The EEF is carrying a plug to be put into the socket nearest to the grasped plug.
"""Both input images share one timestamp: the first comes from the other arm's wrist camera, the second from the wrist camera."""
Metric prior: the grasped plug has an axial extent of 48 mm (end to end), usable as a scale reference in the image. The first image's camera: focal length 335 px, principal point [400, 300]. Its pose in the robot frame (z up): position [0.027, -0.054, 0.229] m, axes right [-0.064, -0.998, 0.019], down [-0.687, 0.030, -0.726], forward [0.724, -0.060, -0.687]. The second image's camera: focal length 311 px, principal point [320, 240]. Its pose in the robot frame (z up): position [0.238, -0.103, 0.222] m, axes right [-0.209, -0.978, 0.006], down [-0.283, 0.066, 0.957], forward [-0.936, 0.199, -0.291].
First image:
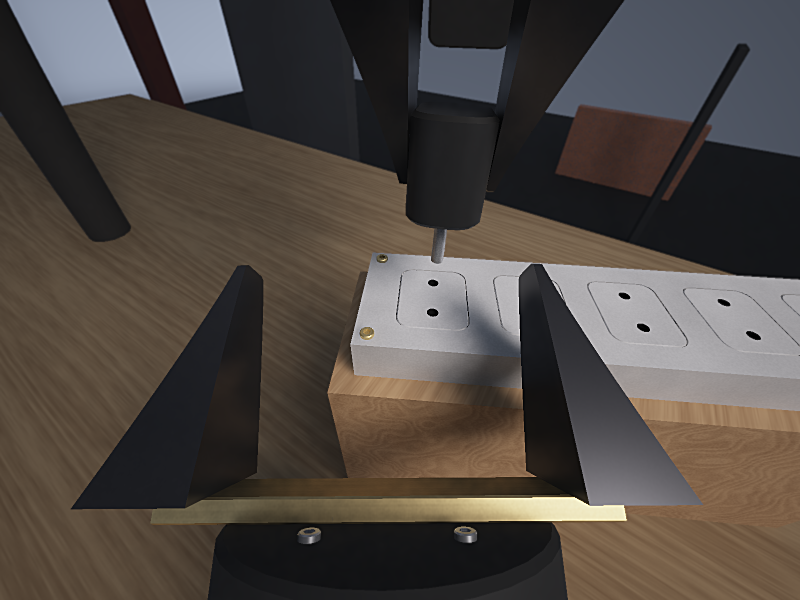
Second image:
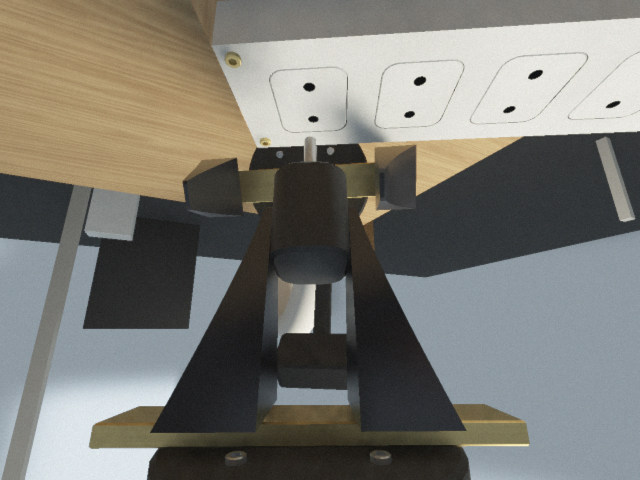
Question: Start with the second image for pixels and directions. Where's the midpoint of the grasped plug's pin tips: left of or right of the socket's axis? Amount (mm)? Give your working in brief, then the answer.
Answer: Leading end at [310, 156], socket at [311, 104]
Gap along the axis ≈ 24.9 mm
Pushed straight in, it lands at [311, 104]
Its miss has a component of 0.4 px left
Scale that way ≈ 2.38 px/mm
Offset = 0.4 / 2.38 = 0.2 mm
So: Left, 0.2 mm
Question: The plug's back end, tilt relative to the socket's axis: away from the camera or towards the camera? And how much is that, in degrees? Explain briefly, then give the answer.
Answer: Leading end at [310, 156]
30 mm back along its center line: [311, 223]
If it were straight, that would be at [310, 227]
The difference has a component of 3.6 px towards the camera
At about 0.92 px/mm, that's 3.6 / 0.92 = 3.9 mm
Its back end leans asin(3.9 / 30) = 7° that way, so its leading end points away from the camera
So: Towards, 7 deg
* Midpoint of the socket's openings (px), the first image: [432, 297]
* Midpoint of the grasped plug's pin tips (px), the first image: [438, 249]
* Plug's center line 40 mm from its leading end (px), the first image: [452, 135]
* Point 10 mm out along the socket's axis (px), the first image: [434, 279]
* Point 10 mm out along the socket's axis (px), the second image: [311, 124]
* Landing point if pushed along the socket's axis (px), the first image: [432, 297]
